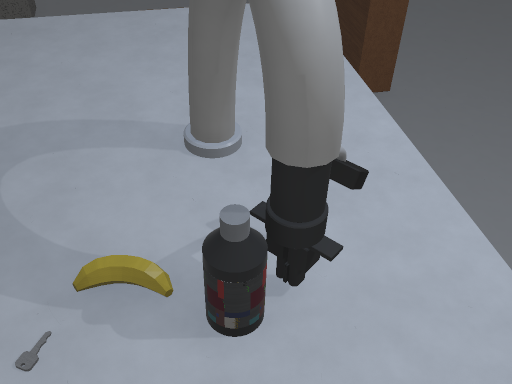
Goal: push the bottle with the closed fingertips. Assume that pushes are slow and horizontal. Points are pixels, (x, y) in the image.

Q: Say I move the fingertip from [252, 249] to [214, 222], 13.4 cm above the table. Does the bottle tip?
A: Yes.

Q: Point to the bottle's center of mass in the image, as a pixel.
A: [235, 276]
